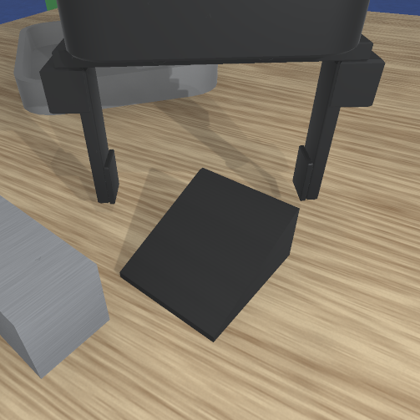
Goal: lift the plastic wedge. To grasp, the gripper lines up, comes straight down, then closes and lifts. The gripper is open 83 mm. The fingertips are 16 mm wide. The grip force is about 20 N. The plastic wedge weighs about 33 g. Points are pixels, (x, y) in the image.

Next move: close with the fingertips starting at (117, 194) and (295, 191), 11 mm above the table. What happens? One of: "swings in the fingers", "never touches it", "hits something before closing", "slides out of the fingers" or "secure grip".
slides out of the fingers
